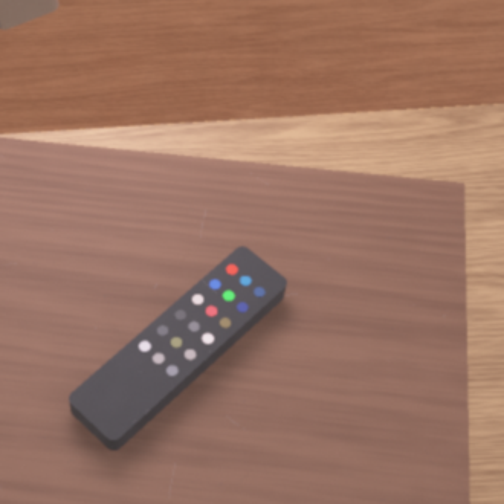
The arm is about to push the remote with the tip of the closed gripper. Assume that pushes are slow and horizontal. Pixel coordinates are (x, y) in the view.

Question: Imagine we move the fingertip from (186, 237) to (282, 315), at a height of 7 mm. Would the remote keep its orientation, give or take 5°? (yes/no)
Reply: no
